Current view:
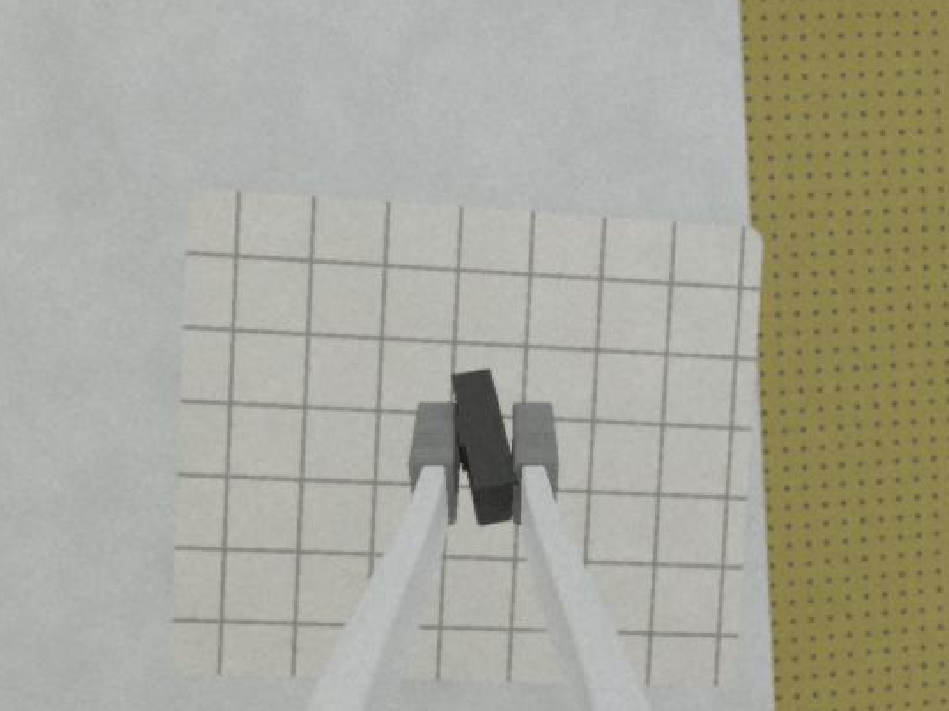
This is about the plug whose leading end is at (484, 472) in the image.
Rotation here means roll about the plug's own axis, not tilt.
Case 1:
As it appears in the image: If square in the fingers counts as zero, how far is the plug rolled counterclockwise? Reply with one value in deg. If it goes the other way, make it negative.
12
